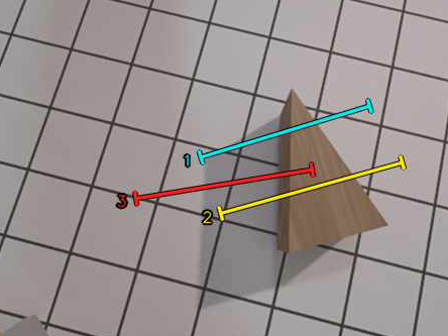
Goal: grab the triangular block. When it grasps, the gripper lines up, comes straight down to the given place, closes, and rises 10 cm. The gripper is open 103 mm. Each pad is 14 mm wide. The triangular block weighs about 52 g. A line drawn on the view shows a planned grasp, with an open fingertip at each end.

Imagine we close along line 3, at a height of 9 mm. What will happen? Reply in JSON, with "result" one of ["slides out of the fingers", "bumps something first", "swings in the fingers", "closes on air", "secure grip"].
{"result": "bumps something first"}
